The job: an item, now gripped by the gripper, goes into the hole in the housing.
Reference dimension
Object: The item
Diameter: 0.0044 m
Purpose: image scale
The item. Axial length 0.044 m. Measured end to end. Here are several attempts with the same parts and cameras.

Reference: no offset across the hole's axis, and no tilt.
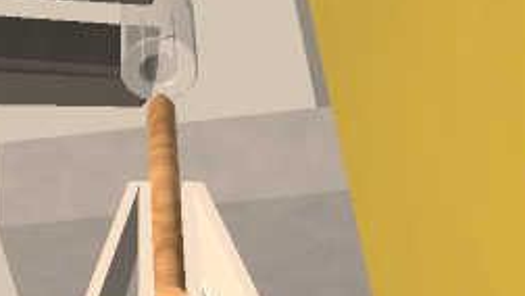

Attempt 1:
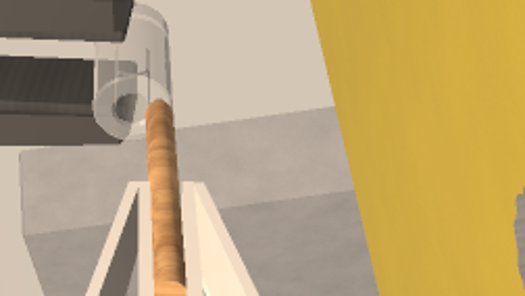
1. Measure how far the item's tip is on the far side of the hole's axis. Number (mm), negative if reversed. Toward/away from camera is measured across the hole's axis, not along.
-1.1
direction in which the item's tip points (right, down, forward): [0.00, -0.52, 0.86]
